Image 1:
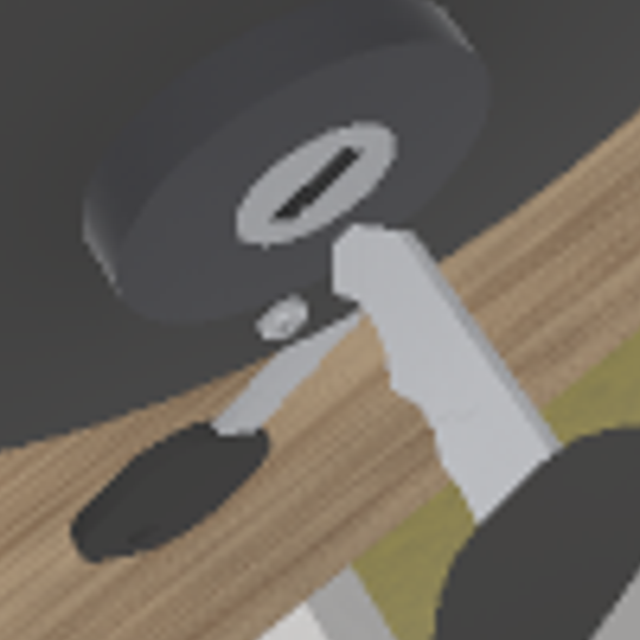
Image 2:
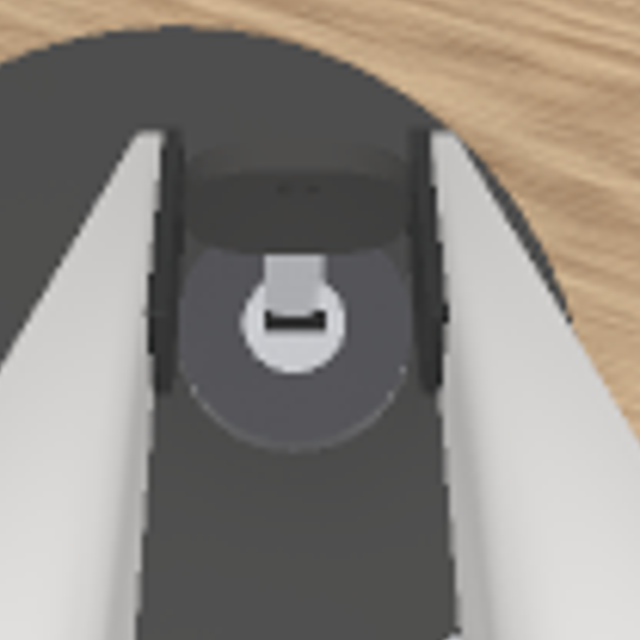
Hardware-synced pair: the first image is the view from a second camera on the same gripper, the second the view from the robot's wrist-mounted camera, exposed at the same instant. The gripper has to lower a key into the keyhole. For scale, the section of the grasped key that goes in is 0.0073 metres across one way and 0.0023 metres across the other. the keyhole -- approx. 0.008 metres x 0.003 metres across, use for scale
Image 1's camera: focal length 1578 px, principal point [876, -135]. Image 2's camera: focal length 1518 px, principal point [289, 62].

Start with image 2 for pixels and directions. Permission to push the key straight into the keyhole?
Yes. It's lined up and straight, so slide it straight in.
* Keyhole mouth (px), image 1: [317, 184]
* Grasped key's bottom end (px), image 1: [350, 235]
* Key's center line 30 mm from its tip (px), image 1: [570, 560]
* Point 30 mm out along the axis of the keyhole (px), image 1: [529, 498]
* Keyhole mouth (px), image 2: [294, 322]
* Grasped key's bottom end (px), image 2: [295, 309]
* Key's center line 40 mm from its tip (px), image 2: [296, 187]
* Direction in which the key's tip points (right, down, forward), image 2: [0.00, 0.46, 0.89]
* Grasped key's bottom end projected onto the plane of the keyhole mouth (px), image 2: [294, 322]
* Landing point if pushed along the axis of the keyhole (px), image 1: [317, 185]
